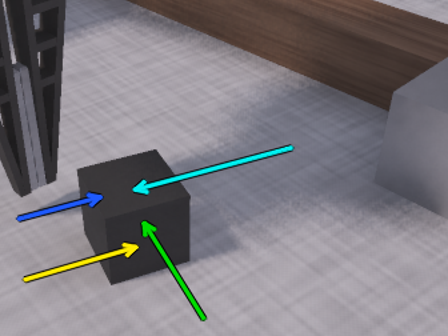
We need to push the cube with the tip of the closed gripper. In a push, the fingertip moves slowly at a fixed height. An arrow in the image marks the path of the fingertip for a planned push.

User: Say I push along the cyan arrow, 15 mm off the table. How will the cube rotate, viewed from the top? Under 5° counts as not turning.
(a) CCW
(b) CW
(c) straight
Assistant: a
